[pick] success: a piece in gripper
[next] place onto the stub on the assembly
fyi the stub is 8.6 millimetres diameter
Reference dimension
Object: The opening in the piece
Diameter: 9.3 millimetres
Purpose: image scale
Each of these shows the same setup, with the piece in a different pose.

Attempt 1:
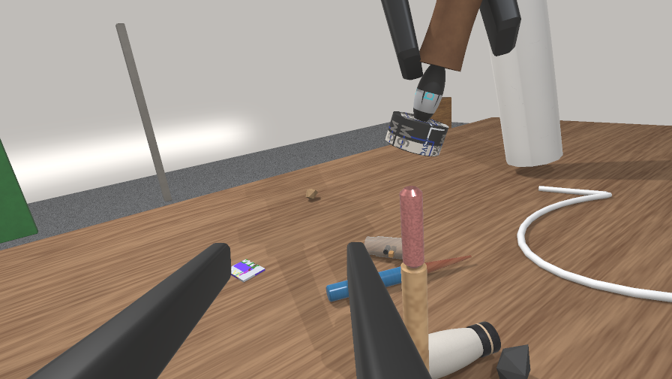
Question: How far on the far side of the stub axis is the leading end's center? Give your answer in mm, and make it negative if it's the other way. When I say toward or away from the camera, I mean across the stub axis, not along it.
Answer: 4

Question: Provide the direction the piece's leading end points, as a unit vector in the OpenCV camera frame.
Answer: [-0.23, 0.90, 0.36]

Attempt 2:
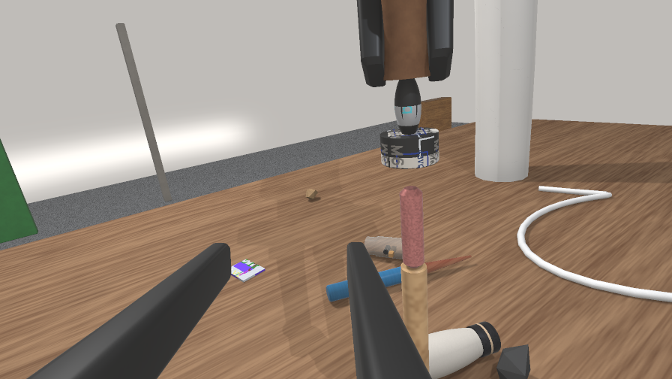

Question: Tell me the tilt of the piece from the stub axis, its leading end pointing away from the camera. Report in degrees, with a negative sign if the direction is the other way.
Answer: 0.0

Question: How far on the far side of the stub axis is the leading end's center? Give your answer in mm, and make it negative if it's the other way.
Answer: 0

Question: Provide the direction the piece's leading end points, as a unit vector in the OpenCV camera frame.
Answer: [0.10, 0.94, 0.32]

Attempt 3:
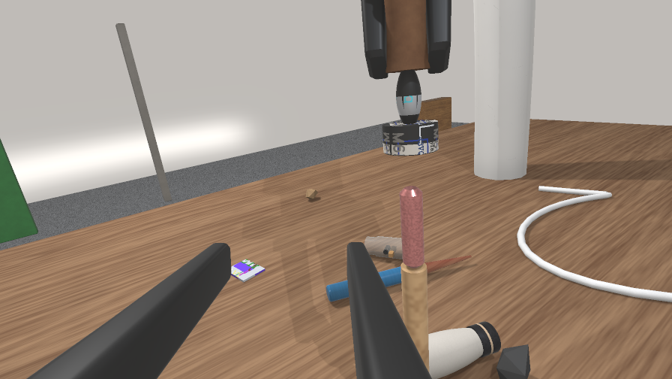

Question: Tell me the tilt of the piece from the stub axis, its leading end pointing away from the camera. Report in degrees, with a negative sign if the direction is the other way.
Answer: -3.7

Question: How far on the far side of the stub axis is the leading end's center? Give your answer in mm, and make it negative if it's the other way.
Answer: 7

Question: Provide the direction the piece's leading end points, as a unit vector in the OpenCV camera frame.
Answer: [0.09, 0.96, 0.26]

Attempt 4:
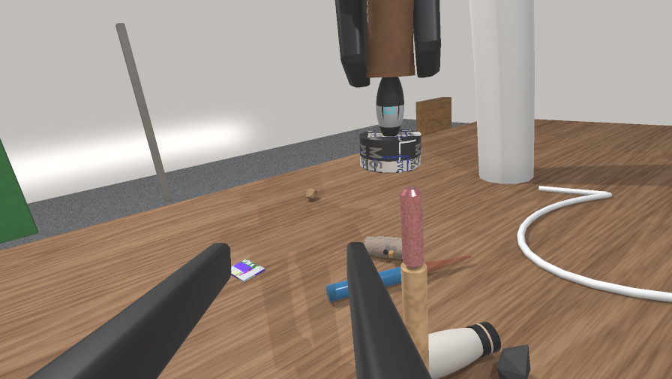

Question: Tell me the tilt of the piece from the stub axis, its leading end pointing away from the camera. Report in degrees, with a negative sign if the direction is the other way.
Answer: 0.1

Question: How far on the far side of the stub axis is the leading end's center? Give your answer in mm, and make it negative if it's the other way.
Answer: -9

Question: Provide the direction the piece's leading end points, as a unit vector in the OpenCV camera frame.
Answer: [0.05, 0.94, 0.33]

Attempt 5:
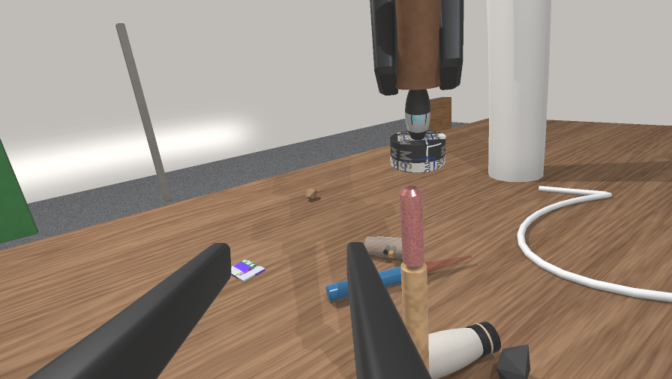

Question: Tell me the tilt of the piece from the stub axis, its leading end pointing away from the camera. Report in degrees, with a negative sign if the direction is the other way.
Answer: 5.0

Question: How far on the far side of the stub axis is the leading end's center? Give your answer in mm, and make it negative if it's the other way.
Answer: 8

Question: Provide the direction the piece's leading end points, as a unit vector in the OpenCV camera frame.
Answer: [0.09, 0.91, 0.41]

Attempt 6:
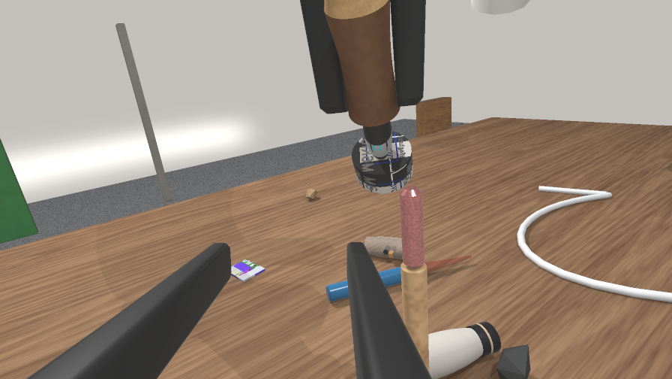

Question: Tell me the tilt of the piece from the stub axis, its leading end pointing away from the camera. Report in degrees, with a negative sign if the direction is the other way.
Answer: 32.7

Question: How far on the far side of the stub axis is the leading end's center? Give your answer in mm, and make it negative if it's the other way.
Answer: -3

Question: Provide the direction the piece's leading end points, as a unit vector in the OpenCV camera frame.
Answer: [0.21, 0.61, 0.76]
